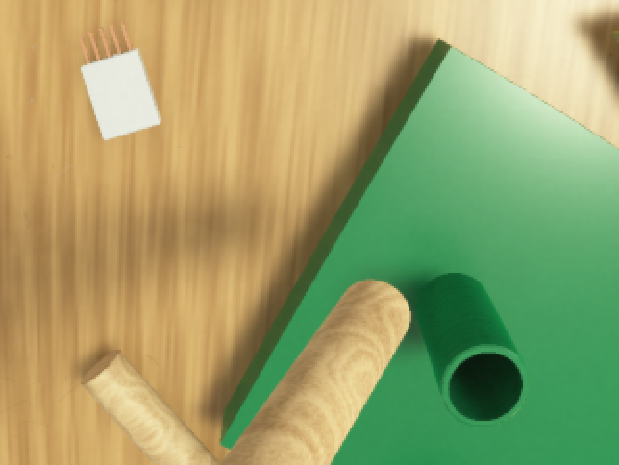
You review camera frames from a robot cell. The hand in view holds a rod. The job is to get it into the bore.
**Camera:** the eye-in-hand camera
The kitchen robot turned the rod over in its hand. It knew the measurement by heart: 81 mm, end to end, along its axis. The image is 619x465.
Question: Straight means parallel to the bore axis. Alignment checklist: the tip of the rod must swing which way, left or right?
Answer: left
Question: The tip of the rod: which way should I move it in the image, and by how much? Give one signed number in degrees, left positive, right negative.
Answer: 23°
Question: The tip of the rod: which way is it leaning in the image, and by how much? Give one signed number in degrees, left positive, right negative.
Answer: -23°
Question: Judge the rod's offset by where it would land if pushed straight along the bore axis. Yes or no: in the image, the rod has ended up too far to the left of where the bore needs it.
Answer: Yes
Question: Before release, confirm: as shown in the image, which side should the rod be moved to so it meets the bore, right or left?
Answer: Right
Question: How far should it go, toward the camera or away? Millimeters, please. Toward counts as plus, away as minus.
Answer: -22.9 mm
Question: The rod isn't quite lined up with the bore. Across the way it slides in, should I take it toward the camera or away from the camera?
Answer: away
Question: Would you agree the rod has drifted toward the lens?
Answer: Yes
